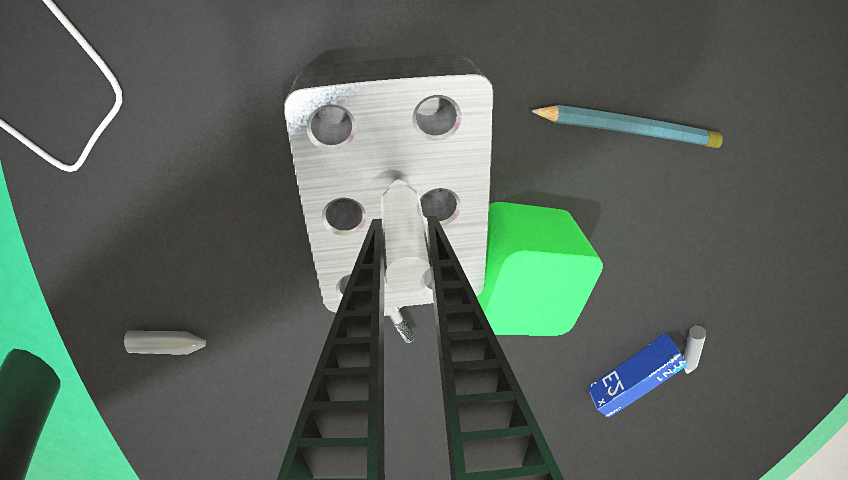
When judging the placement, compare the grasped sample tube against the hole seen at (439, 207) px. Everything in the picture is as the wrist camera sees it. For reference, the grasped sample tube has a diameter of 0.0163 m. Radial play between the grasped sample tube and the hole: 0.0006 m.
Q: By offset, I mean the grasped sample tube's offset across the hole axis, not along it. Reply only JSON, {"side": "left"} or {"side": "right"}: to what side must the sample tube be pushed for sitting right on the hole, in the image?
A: {"side": "right"}
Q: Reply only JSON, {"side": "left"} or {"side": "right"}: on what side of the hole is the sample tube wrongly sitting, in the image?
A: {"side": "left"}
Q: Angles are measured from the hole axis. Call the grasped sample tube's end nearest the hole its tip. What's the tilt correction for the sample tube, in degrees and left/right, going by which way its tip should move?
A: 2° left
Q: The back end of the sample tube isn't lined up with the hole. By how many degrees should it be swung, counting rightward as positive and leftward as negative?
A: +2°
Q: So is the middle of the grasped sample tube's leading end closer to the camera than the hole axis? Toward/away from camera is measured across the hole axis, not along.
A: Yes
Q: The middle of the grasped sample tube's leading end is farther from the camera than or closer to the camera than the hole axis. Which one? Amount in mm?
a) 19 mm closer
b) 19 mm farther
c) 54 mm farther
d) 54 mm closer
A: a
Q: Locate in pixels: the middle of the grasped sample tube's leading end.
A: (398, 183)
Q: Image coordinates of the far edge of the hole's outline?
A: (442, 222)
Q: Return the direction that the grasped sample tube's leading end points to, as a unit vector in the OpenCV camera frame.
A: [-0.10, -0.62, 0.78]
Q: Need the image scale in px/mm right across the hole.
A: 2.1
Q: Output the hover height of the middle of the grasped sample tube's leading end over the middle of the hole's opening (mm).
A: 2 mm
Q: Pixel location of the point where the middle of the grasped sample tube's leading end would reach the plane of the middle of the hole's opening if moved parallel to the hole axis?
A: (398, 181)
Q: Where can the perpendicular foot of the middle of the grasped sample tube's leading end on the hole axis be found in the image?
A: (439, 210)
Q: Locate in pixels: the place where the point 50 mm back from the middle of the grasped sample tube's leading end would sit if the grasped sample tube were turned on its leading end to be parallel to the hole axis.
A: (409, 250)
